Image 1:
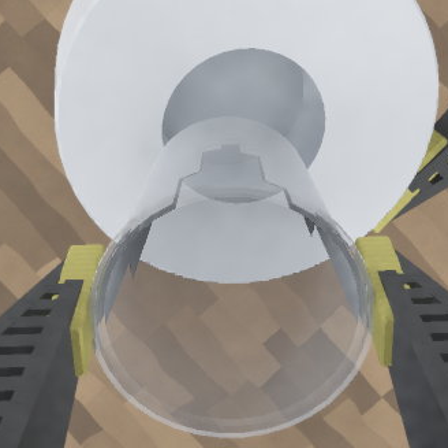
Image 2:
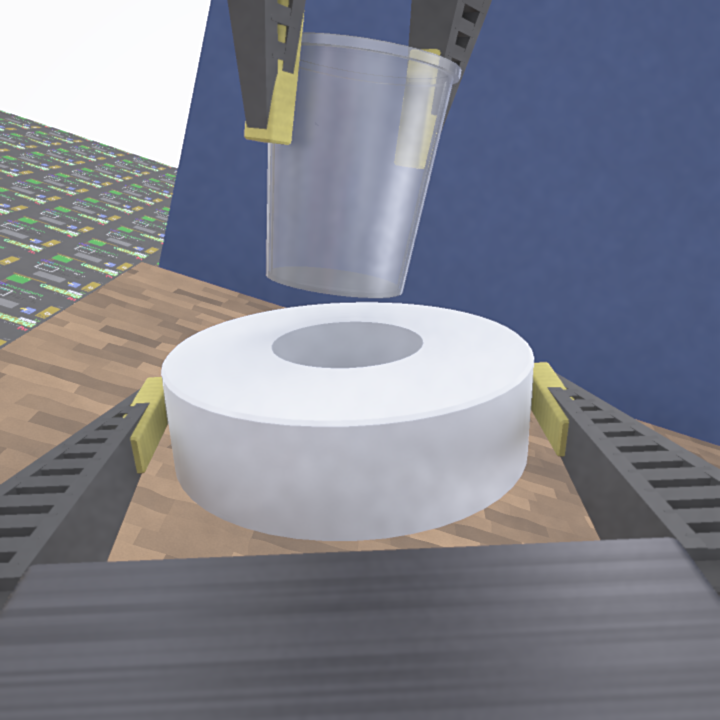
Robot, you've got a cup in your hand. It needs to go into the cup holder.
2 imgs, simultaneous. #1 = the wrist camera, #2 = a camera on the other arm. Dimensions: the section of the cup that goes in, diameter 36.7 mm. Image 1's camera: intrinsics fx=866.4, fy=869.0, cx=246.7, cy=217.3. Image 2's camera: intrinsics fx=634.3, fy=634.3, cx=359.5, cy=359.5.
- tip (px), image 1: (228, 194)
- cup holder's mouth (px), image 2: (347, 342)
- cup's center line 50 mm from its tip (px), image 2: (359, 83)
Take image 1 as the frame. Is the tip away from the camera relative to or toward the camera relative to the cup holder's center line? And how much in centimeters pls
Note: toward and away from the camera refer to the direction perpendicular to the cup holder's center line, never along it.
away, 0.72 cm
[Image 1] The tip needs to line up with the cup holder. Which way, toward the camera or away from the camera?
toward
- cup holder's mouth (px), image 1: (244, 129)
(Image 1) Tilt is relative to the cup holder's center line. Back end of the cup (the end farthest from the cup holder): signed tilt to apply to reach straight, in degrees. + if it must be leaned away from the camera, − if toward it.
7.6°
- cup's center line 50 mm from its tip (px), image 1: (231, 304)
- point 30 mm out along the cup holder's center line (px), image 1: (270, 185)
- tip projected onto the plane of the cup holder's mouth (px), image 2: (336, 330)
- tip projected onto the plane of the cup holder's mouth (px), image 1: (219, 169)
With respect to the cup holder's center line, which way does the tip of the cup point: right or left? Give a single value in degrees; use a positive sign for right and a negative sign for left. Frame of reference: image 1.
6.5
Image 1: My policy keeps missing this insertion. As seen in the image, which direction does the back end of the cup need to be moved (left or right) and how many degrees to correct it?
Right, 6.5 degrees
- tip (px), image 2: (334, 282)
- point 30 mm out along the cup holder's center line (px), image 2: (343, 225)
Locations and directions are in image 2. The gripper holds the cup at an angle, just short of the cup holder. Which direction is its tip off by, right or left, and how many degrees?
Left, 9.6 degrees
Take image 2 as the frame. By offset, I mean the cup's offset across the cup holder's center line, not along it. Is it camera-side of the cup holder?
No.
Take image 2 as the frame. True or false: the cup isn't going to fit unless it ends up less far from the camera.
True
